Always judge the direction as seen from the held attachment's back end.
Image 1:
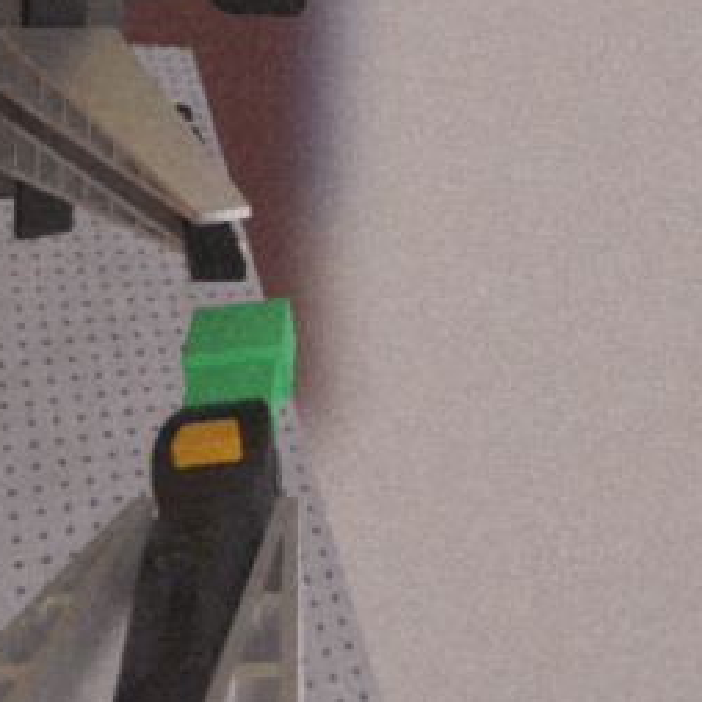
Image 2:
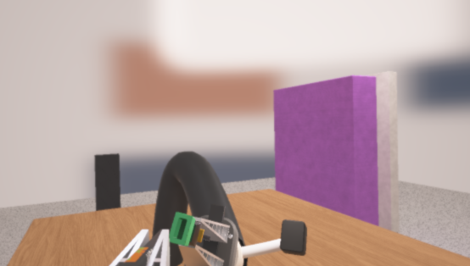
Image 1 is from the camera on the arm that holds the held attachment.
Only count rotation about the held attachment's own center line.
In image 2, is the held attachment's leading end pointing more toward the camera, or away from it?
toward

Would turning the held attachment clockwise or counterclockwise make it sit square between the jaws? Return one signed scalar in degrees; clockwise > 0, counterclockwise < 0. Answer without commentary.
4
